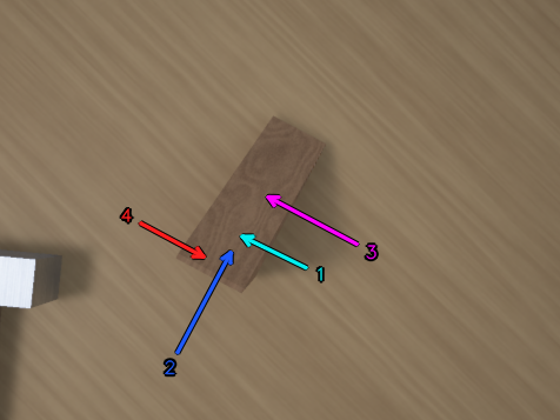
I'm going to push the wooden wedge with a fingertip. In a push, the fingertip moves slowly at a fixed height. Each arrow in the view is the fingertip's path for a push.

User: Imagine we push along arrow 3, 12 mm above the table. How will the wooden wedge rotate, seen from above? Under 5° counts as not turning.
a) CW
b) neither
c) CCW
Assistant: c
